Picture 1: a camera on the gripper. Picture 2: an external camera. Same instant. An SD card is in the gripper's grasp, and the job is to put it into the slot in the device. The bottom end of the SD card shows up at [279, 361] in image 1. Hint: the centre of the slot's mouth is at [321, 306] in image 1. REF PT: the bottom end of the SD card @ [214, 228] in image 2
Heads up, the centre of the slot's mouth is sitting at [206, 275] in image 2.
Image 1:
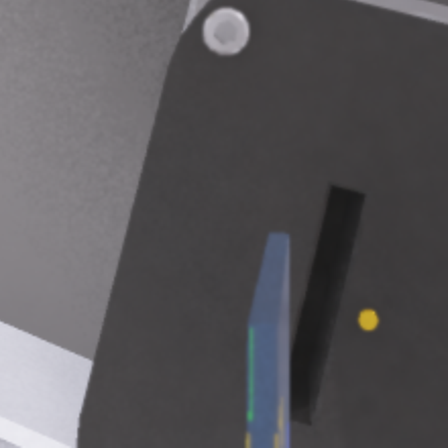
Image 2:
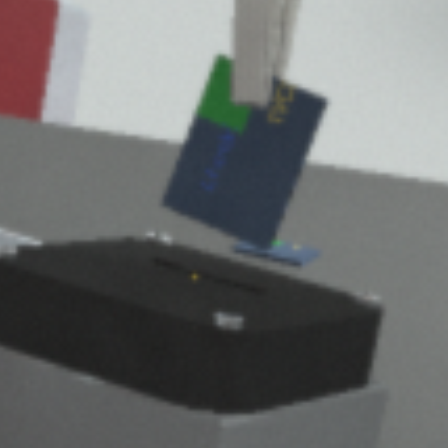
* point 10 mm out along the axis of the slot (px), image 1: [326, 353]
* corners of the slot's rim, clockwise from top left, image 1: [331, 186], [366, 195], [311, 428], [276, 419]
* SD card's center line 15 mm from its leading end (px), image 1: [272, 421]
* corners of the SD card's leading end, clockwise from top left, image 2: [160, 205], [163, 204], [270, 251], [267, 252]
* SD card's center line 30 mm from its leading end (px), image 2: [269, 85]
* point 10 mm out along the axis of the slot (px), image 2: [215, 225]
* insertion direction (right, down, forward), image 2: [-0.17, 0.96, 0.24]
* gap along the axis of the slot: 8.7 mm
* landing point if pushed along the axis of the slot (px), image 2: [207, 271]
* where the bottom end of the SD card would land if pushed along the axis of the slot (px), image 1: [278, 319]
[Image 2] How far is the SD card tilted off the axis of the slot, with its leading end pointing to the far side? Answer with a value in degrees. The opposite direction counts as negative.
1
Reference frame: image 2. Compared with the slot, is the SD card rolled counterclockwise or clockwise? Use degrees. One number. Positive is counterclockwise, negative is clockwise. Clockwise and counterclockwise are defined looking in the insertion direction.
14
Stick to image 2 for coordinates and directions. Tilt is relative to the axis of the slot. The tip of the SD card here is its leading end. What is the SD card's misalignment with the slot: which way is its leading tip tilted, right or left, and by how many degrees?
Left, 11 degrees
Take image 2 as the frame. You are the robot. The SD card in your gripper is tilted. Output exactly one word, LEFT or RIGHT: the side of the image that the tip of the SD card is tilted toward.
LEFT
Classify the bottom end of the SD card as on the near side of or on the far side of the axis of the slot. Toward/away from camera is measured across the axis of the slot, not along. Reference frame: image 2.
far side
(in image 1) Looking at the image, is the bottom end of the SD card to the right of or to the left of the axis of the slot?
left
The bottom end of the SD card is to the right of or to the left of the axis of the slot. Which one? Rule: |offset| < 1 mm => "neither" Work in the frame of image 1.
left
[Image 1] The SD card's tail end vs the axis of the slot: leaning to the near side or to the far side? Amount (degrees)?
near side, 10 degrees
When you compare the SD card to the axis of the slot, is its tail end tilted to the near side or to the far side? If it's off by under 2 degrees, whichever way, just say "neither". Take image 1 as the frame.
near side
